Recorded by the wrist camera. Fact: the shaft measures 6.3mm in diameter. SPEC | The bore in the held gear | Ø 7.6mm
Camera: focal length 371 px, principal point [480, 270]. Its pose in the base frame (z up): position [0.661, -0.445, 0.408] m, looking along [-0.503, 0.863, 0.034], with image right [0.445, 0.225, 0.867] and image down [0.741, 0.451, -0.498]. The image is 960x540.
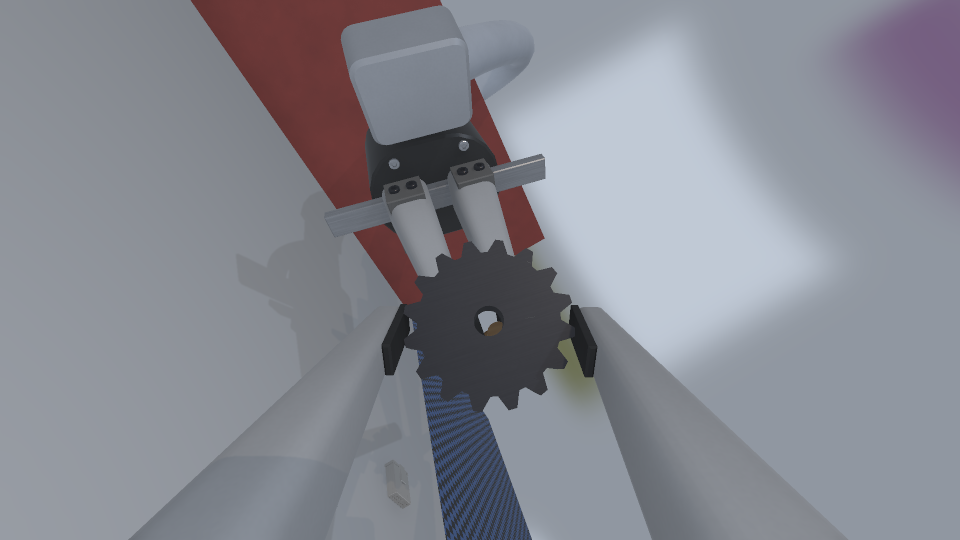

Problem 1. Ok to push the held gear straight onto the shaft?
No. Tilt the held gear's back end 6 deg up in the image, pivoting on its leading end. Shift the held gear 3 mm right and 1 mm down in the image. Then push it straight on.
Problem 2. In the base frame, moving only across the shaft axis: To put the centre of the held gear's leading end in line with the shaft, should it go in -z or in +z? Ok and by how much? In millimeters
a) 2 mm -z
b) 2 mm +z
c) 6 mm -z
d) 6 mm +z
b
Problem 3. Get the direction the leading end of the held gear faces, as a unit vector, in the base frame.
[-0.29, 0.95, -0.09]
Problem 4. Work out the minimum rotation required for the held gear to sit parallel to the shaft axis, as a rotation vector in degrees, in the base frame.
[-2, -1, -5]
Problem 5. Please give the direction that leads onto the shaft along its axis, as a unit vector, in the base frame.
[-0.21, 0.97, -0.14]
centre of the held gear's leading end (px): [488, 324]
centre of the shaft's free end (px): [498, 332]
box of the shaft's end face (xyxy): [487, 321, 509, 343]
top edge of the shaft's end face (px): [498, 321]
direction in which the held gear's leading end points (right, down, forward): [0.01, 0.26, 0.97]
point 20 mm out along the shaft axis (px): [502, 315]
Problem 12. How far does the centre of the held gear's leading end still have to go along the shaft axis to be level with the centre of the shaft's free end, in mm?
Unclear when looking along the axis: probably 0 to 10 mm. A look from the side would help.
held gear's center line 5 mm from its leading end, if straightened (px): [488, 320]
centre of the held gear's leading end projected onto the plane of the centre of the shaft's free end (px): [488, 328]
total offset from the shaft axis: 3 mm
